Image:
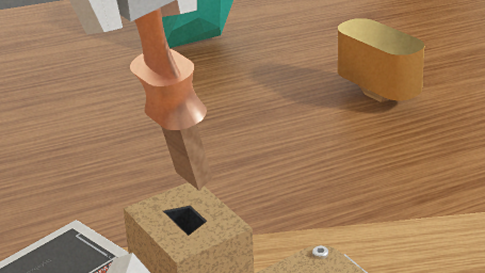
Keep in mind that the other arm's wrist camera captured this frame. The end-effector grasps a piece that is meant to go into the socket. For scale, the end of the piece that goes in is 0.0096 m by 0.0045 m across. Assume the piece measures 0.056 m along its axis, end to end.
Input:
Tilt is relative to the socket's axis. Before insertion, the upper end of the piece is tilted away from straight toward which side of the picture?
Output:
Left
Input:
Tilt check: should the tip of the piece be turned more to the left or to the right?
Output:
left
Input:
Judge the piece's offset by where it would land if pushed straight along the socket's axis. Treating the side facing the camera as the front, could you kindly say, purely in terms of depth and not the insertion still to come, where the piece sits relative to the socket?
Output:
Behind it
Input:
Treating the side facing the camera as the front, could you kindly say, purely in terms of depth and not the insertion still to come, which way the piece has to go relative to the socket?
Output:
Toward the front
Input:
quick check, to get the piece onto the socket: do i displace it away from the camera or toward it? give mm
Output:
toward the camera, 1.1 mm
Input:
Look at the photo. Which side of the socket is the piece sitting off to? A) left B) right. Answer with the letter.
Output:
B
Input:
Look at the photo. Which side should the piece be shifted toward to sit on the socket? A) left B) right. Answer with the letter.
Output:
A
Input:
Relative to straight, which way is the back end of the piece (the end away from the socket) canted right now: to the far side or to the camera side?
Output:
Camera side
